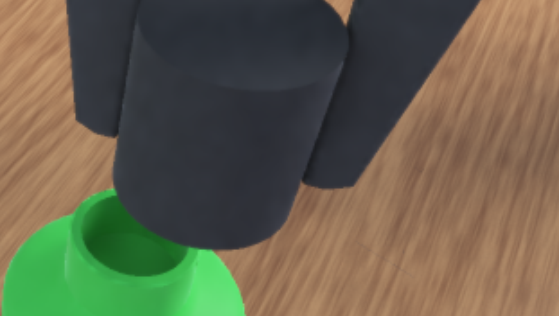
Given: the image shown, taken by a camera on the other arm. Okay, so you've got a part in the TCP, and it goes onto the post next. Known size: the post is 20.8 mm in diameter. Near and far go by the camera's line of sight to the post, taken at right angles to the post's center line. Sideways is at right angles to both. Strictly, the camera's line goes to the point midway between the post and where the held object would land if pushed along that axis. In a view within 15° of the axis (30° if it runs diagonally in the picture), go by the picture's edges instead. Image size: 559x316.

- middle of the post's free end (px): [134, 233]
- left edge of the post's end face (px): [73, 218]
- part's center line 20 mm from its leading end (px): [225, 84]
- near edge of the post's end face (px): [123, 281]
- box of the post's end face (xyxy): [72, 187, 199, 284]
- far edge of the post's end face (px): [145, 190]
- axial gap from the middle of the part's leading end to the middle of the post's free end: 11 mm
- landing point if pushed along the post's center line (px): [188, 232]

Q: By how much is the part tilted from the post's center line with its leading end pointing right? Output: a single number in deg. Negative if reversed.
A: 0
